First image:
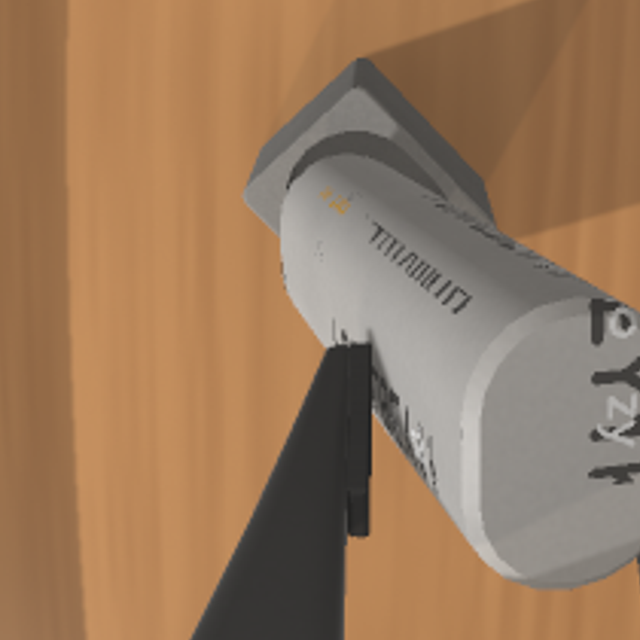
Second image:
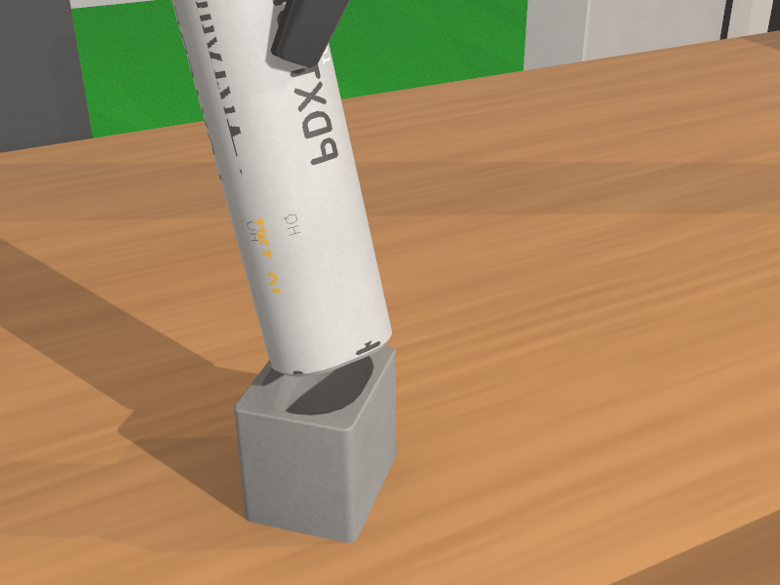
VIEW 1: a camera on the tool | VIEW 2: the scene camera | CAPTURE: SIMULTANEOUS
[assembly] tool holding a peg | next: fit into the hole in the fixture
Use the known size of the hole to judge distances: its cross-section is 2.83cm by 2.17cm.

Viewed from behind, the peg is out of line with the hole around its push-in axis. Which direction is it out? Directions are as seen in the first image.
Clockwise

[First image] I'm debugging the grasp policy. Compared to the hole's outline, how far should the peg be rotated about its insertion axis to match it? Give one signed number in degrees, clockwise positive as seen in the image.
-43.1°

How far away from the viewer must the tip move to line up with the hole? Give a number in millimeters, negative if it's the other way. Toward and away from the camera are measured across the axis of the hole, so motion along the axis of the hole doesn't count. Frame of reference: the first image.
-2.1

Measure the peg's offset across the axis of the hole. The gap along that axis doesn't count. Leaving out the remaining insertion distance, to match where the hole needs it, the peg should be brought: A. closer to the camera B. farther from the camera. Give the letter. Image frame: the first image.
A

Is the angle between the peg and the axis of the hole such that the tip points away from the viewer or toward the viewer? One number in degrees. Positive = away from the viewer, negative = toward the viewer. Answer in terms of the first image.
6.4
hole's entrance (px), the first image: (370, 214)
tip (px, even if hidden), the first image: (345, 240)
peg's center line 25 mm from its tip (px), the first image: (383, 276)
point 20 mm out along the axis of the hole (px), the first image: (369, 253)
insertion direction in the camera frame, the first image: [-0.05, -0.20, 0.98]
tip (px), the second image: (332, 351)
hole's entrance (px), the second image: (318, 376)
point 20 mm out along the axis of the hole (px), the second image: (314, 294)
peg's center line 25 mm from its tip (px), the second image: (305, 238)
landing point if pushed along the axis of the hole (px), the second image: (334, 382)
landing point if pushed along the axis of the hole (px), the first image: (346, 226)

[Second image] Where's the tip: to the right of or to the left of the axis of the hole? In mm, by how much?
3.3 mm right

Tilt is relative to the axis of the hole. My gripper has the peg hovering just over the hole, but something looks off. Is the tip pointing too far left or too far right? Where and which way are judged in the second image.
Too far right.

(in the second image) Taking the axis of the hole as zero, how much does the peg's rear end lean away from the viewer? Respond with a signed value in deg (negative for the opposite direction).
10.0

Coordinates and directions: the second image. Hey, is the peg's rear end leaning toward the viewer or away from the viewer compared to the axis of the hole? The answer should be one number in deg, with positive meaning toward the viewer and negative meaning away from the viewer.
-10.0
